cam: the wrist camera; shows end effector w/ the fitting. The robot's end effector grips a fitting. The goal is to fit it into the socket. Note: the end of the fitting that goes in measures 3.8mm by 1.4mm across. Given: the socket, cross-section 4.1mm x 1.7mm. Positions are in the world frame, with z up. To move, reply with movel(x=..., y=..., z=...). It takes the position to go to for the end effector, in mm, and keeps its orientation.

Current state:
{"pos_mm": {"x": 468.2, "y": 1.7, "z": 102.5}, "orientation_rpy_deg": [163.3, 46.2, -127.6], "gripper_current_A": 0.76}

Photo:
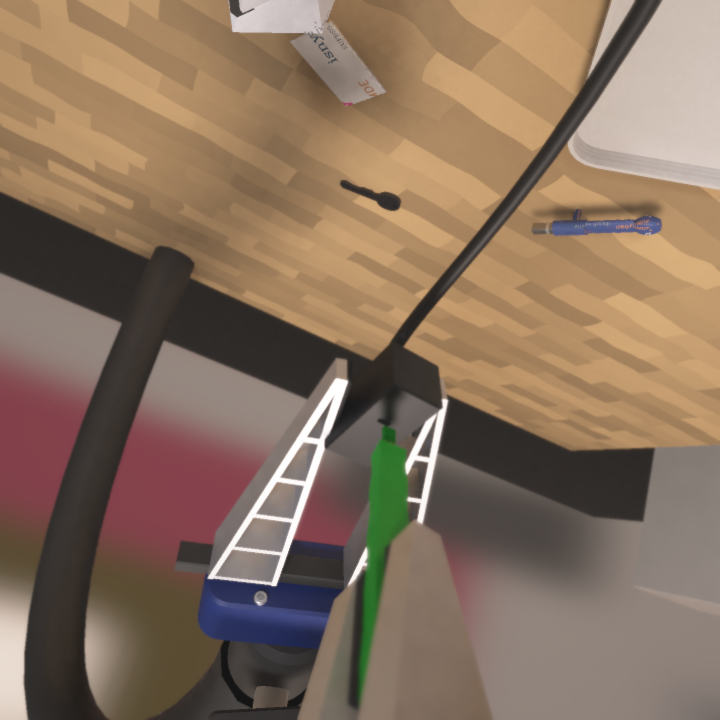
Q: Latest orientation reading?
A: [163.3, 46.2, -127.6]
